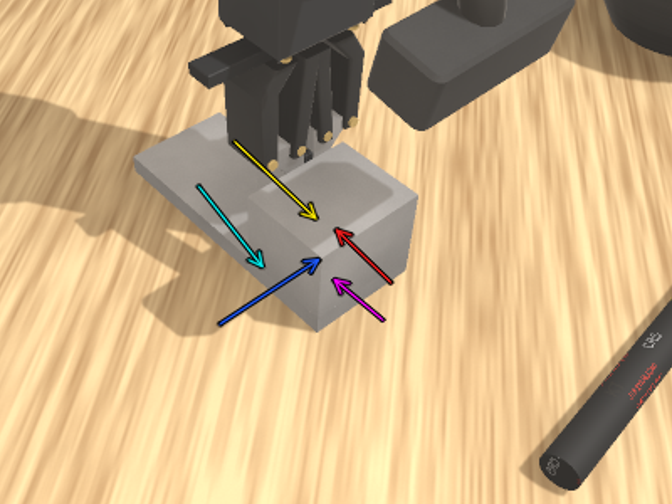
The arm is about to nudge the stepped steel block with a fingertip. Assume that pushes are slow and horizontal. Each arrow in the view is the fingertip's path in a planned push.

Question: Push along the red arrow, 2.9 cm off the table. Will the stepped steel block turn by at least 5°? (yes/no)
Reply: no
